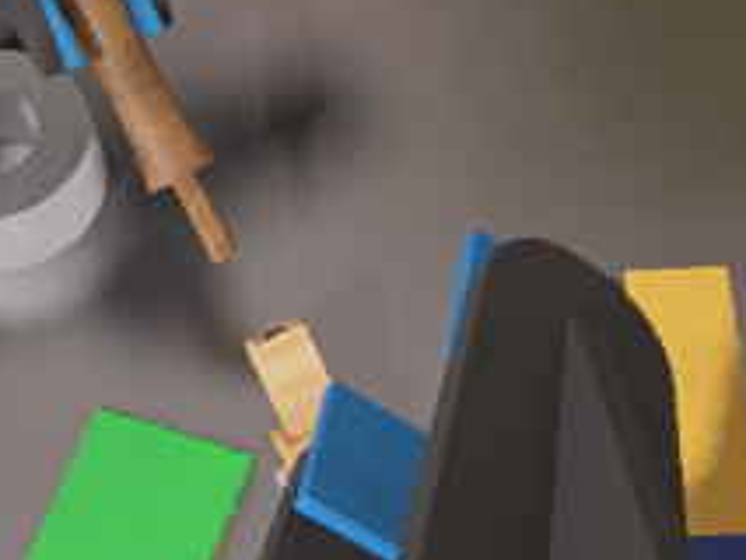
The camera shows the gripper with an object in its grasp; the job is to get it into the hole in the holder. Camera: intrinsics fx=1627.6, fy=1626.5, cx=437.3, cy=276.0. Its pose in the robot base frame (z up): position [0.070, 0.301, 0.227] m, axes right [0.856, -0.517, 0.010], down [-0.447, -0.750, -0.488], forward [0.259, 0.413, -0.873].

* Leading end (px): [226, 256]
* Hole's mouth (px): [273, 332]
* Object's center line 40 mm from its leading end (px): [94, 8]
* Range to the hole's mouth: 23.5 cm
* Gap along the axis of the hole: 11.7 mm
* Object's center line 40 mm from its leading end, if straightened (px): [105, 2]
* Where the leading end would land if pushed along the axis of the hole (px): [259, 326]
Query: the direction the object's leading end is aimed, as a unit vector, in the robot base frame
[0.04, -0.78, -0.63]
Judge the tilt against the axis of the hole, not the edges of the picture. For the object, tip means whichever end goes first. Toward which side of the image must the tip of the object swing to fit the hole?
Left
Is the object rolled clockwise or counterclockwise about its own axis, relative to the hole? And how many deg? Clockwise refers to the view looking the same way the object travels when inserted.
Hard to tell from this view: somewhere between 33° clockwise and 27° counterclockwise. I'd look again from closer, or from another side.
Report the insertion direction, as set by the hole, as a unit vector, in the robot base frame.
[0.00, -0.78, -0.63]
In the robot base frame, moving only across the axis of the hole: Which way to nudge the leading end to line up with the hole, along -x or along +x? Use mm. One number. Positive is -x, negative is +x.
-0.2
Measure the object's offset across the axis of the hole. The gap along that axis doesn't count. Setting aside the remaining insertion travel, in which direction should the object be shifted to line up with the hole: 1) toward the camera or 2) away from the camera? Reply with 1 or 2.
1
